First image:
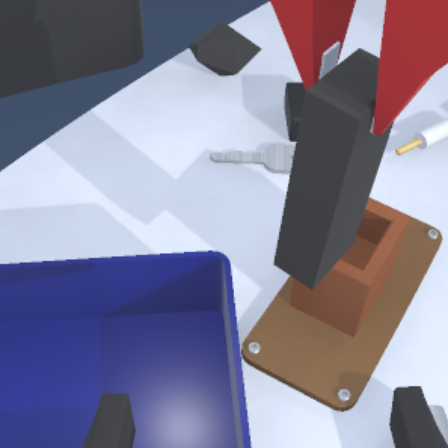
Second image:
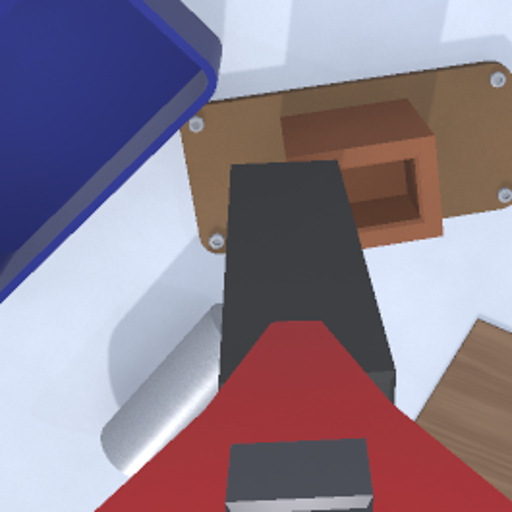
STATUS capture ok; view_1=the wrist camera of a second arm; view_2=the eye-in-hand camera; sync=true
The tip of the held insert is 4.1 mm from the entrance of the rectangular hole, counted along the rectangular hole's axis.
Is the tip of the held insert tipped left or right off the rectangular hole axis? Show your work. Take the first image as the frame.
Tip at (313, 255)
50 mm back along its center line: (338, 161)
If it were straight, that would be at (331, 157)
The difference has a component of 8.5 px right
At about 3.19 px/mm, that's 8.5 / 3.19 = 2.7 mm
Its rear end leans asin(2.7 / 50) = 3° that way, so its tip points left
Final answer: left

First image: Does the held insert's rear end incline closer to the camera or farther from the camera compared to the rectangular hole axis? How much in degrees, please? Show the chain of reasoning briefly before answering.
If it were straight, the held insert would be seen about 39° from end-on
It's seen about 37° from end-on
Its rear end leans 39 - 37 = 2° closer to the camera, so its tip points farther from the camera
Final answer: closer, 2°

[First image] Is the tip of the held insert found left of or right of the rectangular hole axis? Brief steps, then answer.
Tip at (313, 255), rectangular hole at (356, 233)
Gap along the axis ≈ 4.1 mm
Pushed straight in, it lands at (312, 262)
Its miss has a component of 36.8 px left
Scale that way ≈ 2.6 px/mm
Offset = 36.8 / 2.6 = 14.2 mm
Final answer: left

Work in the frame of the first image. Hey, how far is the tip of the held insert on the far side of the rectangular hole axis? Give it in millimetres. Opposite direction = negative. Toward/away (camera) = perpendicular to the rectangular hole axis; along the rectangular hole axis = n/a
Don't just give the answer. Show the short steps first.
The first image: tip at (313, 255), rectangular hole at (356, 233)
The second image: tip at (284, 189), rectangular hole at (366, 198)
Let g be the gap along the axis, d the offset away from the first image's camera, and s the offset to the right in the first image
s ≈ -14.2 mm
In the first image it looks -11.8 mm out along the axis: 0.66 g + 0.75 d + 0.03 s = -11.8
In the second image it looks -19.7 mm across the axis (right is positive): 1.0 d + 0.07 s = -19.7
Solving: g = 4.0 mm, d = -18.7 mm
Final answer: -18.7

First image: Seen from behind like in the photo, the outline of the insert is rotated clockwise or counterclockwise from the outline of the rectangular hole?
clockwise

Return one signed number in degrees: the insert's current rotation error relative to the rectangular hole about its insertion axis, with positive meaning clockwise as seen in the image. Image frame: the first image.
7
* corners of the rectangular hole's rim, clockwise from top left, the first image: (351, 200), (391, 219), (362, 268), (319, 247)
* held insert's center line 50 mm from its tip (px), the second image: (296, 301)
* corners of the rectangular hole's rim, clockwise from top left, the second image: (311, 175), (415, 159), (420, 220), (319, 236)
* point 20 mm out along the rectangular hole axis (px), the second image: (379, 230)
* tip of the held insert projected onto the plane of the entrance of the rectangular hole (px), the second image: (284, 183)
